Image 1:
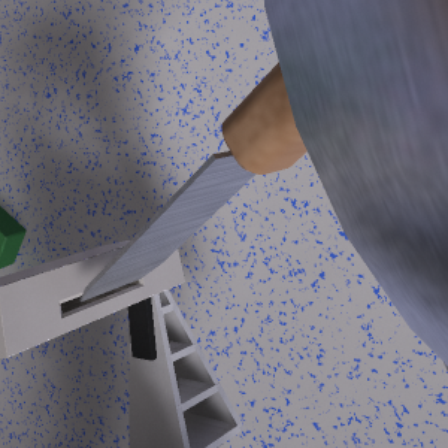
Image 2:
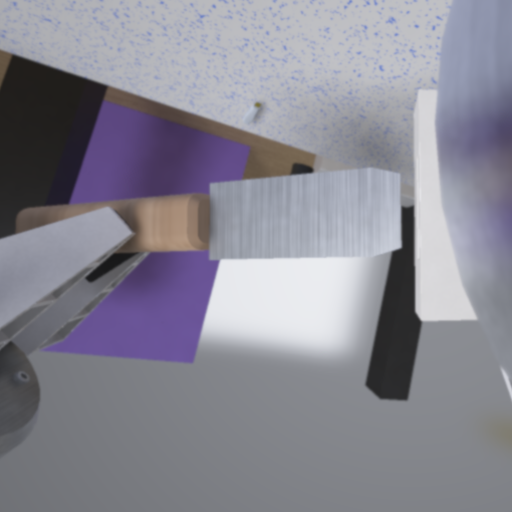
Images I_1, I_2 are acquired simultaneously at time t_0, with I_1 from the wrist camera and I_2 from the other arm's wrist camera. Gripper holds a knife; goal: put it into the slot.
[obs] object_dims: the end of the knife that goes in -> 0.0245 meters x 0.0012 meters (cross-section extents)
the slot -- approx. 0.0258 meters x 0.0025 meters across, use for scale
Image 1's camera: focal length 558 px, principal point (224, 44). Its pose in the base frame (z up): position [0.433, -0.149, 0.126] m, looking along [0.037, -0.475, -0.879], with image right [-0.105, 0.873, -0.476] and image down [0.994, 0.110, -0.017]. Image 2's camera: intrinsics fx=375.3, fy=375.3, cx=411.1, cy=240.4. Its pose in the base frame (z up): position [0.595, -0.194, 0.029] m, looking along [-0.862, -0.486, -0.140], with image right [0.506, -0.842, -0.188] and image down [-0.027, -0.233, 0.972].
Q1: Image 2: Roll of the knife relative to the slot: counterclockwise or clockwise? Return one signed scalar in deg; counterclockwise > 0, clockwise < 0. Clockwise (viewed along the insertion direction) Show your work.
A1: Across its tip, its midline runs from (400, 174) to (401, 246)
Matched to the slot, that would run from (400, 174) to (401, 246)
So it's rolled about 0°
Final answer: 0
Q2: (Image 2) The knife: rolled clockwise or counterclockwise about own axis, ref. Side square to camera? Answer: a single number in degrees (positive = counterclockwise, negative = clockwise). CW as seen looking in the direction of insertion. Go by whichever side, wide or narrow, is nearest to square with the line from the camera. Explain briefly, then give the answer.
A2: Across its tip, its midline runs from (400, 174) to (401, 246)
Square to the camera, that would run from (398, 174) to (402, 246)
So it's rolled about 8° counterclockwise
Final answer: 8
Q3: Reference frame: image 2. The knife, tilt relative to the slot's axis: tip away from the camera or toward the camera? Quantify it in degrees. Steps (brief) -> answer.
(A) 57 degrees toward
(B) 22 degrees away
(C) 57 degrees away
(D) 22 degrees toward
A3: If it were straight, the knife would be seen about 87° from end-on
It's seen about 109° from end-on
Its back end leans 109 - 87 = 22° away from the camera, so its tip points toward the camera
Final answer: D
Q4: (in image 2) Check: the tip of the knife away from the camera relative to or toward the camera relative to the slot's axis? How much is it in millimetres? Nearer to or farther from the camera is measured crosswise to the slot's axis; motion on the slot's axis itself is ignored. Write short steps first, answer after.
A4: Image 2: tip at (400, 210), slot at (417, 207)
Image 1: tip at (111, 288), slot at (104, 292)
Let g be the gap along the axis, d the offset away from image 2's camera, and s the offset downward in image 2
s ≈ 0.7 mm
In image 2 it looks 4.6 mm out along the axis: 1.0 g + 0.09 d = 4.6
In image 1 it looks -0.7 mm across the axis (down is positive): -1.0 d + 0.06 s = -0.7
Solving: g = 4.5 mm, d = 0.7 mm
Final answer: Away, 0.7 mm
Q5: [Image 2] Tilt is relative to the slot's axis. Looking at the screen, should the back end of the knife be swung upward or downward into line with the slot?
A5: upward
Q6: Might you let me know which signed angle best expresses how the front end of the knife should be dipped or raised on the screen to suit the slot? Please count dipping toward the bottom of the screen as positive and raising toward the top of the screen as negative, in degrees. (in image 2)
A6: +3°
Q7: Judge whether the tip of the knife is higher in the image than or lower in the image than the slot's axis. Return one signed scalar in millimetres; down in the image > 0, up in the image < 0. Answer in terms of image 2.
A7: 0.7
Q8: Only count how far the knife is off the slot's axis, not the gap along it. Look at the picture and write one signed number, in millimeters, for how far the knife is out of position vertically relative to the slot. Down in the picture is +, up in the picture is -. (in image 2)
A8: +0.7 mm
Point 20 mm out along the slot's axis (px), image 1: (150, 286)
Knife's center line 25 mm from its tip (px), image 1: (159, 241)
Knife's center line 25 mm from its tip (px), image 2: (318, 215)
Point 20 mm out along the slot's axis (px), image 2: (341, 207)
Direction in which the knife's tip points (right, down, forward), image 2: [0.95, -0.03, -0.31]
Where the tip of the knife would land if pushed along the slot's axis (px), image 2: (417, 210)
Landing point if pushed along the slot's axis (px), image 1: (101, 290)
